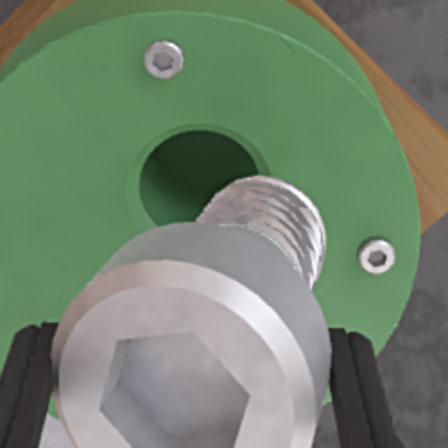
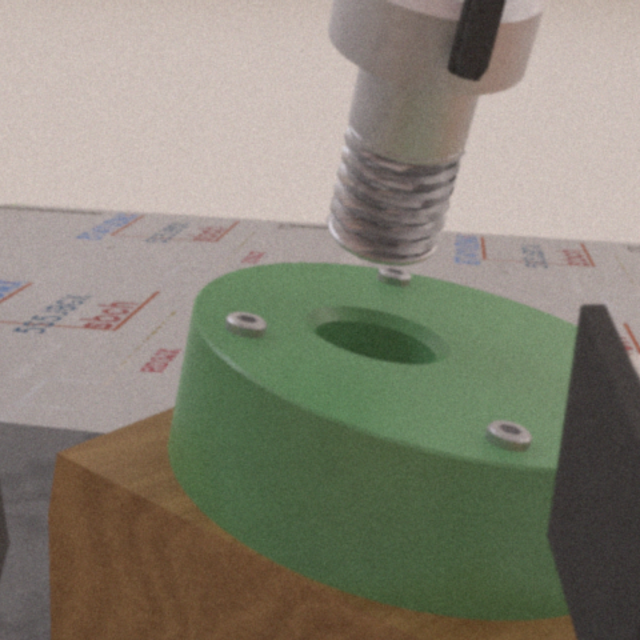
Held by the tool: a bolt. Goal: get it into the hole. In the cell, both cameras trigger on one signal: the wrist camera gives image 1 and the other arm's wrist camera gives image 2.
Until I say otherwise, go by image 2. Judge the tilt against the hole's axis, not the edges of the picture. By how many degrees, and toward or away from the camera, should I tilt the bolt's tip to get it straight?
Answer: 17 degrees, toward the camera.

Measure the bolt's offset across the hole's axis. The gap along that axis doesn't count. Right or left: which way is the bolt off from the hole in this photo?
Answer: It's off to the left.

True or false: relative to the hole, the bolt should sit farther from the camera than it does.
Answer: False

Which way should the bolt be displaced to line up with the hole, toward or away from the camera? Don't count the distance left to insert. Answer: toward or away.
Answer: toward

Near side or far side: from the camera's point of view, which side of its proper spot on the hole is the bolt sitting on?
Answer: Far side
